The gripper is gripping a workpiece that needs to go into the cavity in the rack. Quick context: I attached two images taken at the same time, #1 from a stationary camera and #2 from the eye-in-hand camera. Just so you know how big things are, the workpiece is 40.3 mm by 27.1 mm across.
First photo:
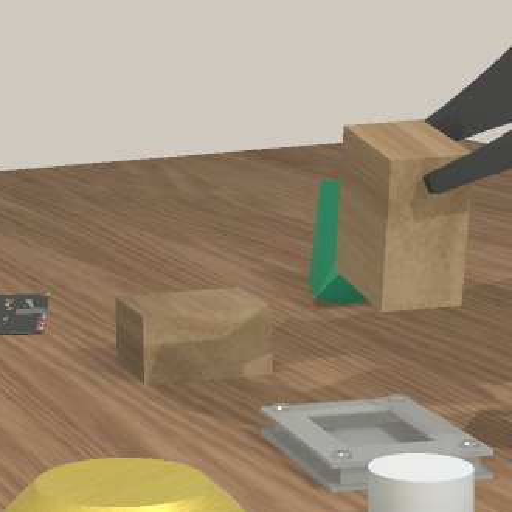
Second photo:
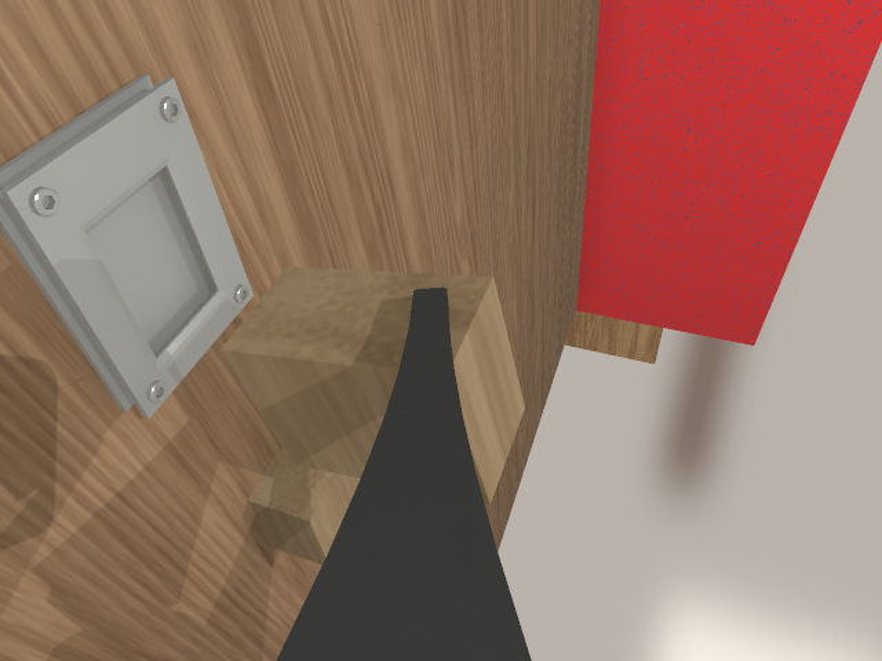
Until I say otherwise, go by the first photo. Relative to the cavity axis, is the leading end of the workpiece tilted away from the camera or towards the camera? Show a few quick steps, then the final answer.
If it were straight, the workpiece would be seen about 79° from end-on
It's seen about 69° from end-on
Its tail end leans 79 - 69 = 10° towards the camera, so its leading end points away from the camera
=> Away
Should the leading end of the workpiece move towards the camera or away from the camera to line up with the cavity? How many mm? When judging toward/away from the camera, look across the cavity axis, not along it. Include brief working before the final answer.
The first photo: leading end at (396, 287), cavity at (368, 425)
The second photo: leading end at (291, 368), cavity at (164, 265)
Let g be the gap along the axis, d the offset away from the first photo's camera, and s the offset to the right in the first photo
s ≈ 9.0 mm
In the first photo it looks 45.8 mm out along the axis: 0.97 g + 0.26 d = 45.8
In the second photo it looks 17.5 mm across the axis (down is positive): 0.9 d + 0.44 s = 17.5
Solving: g = 43.2 mm, d = 15.0 mm
=> Towards, 15.0 mm
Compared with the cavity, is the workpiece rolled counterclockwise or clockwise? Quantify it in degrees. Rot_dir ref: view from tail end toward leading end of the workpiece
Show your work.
Across its leading end, its midline runs from (357, 290) to (435, 283)
Matched to the cavity, that would run from (357, 290) to (436, 284)
So it's rolled about 1° counterclockwise
=> Counterclockwise, 1 degree
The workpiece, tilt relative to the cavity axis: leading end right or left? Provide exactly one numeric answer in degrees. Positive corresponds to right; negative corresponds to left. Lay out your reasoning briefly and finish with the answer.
Leading end at (396, 287)
50 mm back along its center line: (407, 141)
If it were straight, that would be at (397, 136)
The difference has a component of 9.8 px right
At about 3.21 px/mm, that's 9.8 / 3.21 = 3.1 mm
Its tail end leans asin(3.1 / 50) = 4° that way, so its leading end points left
=> -4
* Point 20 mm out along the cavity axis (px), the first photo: (368, 366)
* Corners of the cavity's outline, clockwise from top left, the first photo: (304, 413), (387, 406), (436, 438), (348, 445)
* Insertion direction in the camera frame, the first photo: [0.05, 0.98, 0.20]
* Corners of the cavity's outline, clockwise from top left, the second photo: (88, 231), (169, 165), (221, 291), (159, 360)
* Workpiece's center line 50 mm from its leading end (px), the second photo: (487, 394)
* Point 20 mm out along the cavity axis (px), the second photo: (228, 279)
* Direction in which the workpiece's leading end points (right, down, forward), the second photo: [-0.90, -0.08, 0.42]
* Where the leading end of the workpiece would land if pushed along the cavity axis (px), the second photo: (146, 331)
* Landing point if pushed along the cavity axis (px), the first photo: (396, 414)
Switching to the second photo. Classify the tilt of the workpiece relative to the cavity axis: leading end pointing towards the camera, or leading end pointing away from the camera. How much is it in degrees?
Away, 8 degrees
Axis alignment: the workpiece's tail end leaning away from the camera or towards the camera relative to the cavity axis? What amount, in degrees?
Towards, 8 degrees
